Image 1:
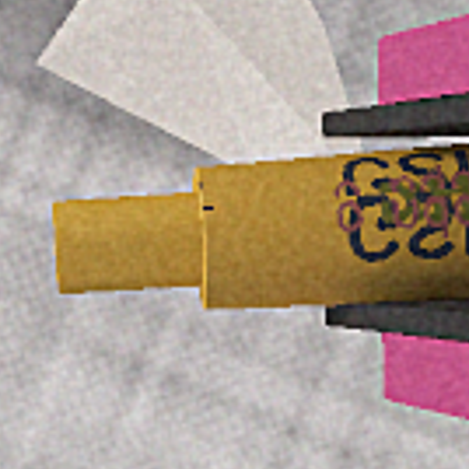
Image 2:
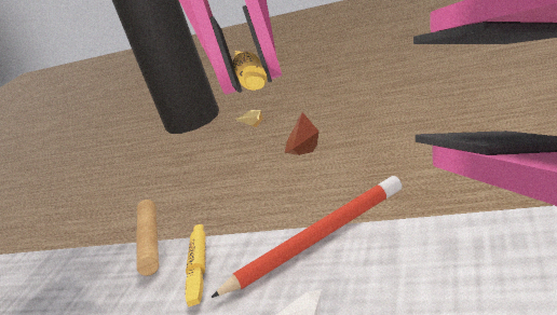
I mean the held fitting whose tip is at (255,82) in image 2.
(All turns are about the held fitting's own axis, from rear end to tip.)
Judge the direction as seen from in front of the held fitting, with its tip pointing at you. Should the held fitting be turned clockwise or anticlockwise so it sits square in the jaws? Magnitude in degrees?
26.7° anticlockwise

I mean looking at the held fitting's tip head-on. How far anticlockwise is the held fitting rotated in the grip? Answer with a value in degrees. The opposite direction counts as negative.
-26.7

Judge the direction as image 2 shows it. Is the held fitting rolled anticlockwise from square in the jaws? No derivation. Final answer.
No
